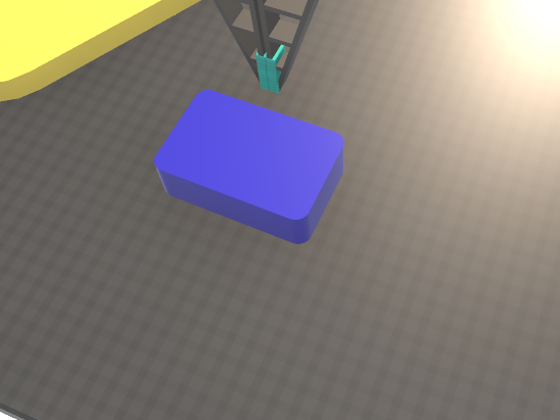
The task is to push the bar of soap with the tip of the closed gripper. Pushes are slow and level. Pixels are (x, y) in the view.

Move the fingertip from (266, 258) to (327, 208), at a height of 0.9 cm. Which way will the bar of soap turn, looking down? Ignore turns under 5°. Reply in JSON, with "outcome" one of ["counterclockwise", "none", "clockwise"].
{"outcome": "counterclockwise"}

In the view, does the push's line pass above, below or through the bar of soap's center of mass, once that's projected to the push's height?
Below it

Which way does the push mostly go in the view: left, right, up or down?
right
